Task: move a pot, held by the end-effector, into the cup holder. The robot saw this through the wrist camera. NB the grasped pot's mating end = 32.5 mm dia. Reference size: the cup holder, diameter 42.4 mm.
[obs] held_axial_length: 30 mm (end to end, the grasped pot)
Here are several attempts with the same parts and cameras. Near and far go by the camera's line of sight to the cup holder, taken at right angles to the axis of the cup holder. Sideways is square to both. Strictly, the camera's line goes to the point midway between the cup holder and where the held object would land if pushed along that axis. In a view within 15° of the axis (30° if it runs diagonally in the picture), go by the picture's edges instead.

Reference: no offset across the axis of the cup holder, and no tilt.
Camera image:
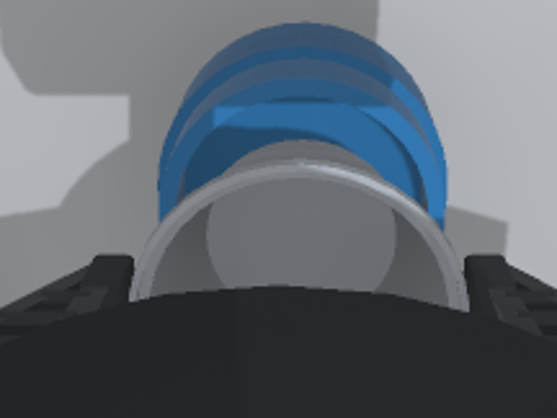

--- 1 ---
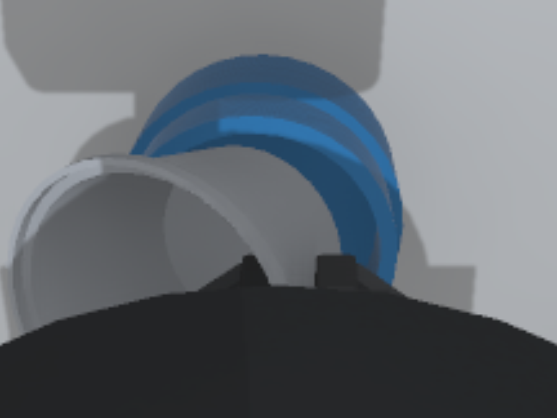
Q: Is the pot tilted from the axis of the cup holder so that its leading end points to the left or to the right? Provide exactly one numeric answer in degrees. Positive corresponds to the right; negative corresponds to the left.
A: 25

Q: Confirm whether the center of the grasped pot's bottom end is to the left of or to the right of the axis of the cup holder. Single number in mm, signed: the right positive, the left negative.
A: -1

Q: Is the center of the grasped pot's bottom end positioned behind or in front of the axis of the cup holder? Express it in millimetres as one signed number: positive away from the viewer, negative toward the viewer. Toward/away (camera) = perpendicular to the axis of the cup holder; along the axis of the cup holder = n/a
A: -5
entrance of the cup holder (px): (255, 254)

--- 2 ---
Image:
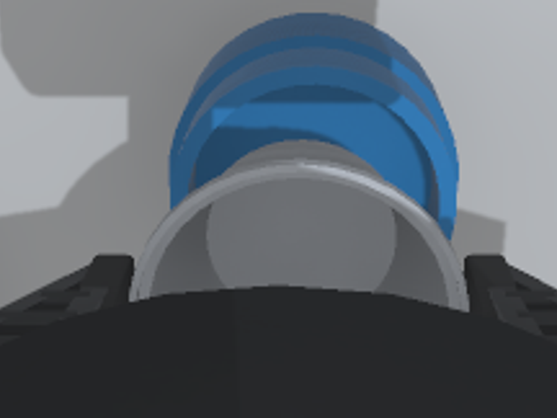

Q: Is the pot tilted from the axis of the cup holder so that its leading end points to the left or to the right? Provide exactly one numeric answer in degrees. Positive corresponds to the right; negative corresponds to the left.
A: 0

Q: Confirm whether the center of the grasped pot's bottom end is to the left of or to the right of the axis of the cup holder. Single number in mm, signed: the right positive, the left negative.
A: -2

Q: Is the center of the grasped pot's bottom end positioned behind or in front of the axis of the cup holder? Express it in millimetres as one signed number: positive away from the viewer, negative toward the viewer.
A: 2
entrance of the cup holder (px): (313, 209)

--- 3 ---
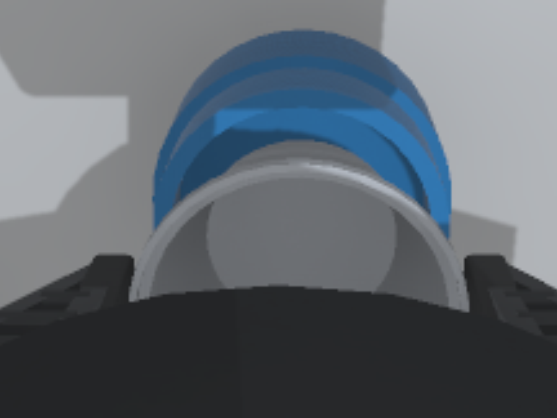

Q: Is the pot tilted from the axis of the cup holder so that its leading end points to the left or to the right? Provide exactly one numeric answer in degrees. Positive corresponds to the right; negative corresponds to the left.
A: 0

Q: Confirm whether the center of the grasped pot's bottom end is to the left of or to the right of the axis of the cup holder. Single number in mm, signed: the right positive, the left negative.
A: 0

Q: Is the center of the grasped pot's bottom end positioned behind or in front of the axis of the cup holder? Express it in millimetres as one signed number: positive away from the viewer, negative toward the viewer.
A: 0
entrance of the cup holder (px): (301, 234)

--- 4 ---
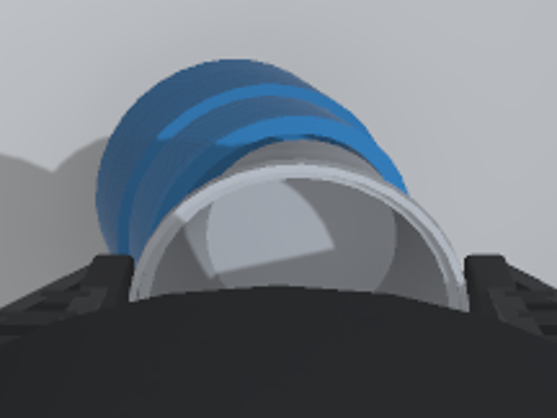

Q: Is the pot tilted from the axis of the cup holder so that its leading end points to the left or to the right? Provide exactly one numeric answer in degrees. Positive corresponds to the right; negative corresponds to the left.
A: 17

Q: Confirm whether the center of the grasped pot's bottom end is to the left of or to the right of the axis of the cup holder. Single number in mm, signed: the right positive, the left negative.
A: 4

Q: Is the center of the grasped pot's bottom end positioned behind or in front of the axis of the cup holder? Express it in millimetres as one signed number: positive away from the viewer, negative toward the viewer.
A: -4
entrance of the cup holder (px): (286, 255)

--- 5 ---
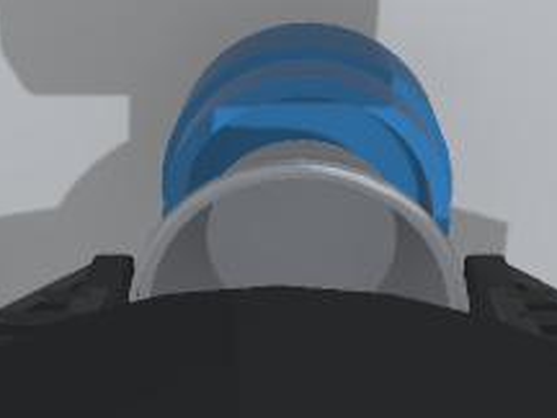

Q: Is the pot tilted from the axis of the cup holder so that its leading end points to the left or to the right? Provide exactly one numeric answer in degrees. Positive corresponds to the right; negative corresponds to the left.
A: 0

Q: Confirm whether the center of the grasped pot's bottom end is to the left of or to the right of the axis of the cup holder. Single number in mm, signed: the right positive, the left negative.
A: -1

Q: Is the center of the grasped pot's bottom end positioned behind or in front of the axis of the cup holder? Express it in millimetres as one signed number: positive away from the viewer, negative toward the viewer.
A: 0
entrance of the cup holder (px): (306, 220)

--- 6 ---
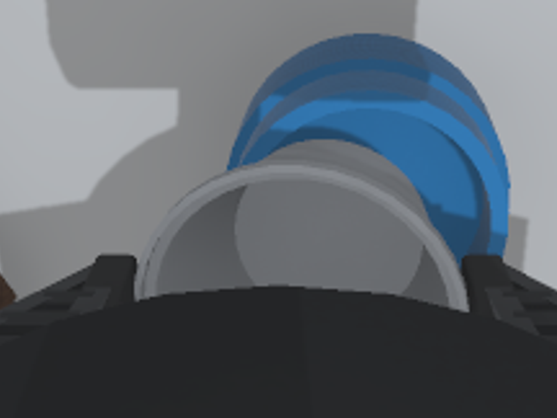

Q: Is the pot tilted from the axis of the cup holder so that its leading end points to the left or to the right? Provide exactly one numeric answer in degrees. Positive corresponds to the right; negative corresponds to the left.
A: 6

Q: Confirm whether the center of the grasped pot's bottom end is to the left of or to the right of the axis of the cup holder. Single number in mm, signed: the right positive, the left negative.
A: -6

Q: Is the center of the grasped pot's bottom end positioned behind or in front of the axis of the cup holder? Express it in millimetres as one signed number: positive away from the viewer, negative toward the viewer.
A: -3
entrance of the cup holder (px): (366, 229)

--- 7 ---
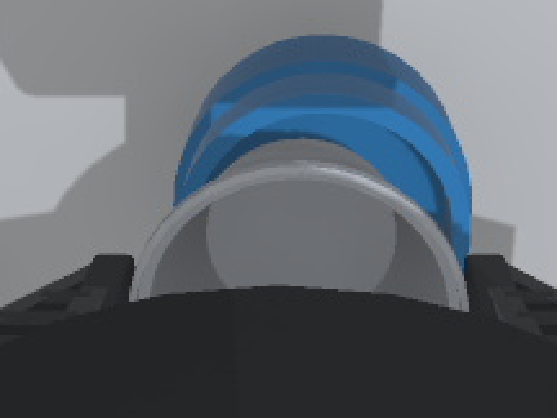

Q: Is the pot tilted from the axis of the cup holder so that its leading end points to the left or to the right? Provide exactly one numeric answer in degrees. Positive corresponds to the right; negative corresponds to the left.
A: 0

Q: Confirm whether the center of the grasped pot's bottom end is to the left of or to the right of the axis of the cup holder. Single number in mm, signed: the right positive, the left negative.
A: -4

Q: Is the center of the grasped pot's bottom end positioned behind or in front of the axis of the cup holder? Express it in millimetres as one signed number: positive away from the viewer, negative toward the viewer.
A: -1
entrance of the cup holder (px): (323, 239)
